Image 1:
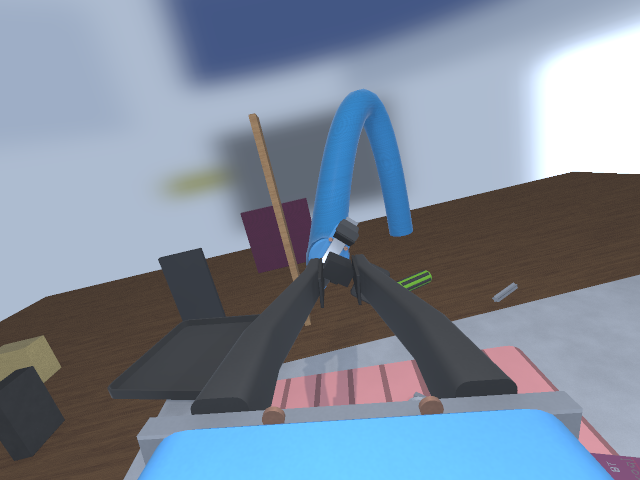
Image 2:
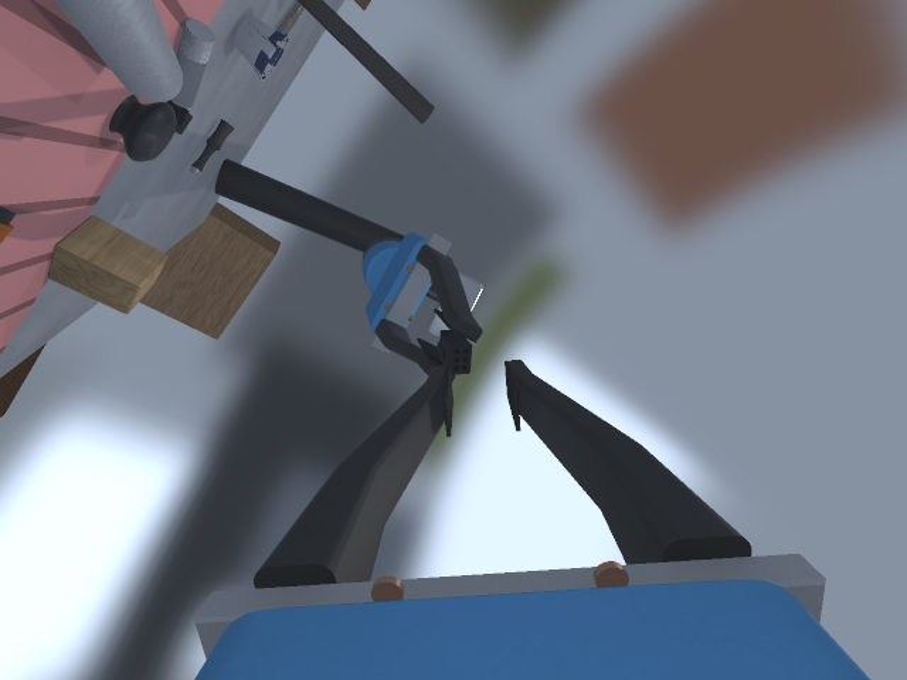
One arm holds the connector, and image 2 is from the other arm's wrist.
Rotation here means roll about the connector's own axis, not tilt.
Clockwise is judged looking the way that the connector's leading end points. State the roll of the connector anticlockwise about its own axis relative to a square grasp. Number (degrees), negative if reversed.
-28.8
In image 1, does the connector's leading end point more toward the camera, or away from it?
Away
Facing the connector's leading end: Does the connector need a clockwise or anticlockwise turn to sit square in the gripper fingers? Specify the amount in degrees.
28.8° clockwise
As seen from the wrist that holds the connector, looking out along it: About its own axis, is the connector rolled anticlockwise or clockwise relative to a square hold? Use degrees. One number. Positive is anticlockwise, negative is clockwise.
-28.8
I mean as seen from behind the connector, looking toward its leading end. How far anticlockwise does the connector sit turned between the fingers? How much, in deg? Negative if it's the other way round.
-28.8
